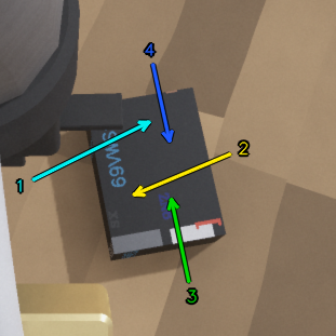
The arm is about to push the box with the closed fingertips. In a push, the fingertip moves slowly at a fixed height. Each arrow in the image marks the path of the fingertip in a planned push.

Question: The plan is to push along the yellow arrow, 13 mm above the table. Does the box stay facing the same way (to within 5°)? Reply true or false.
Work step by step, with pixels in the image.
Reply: The push goes from (229, 154) to (134, 194).
In the image, it goes mostly left.
The center of mass is at (151, 174).
The push's line passes below the center of mass.
Pushing left, below the center of mass, turns it clockwise.
Answer: false
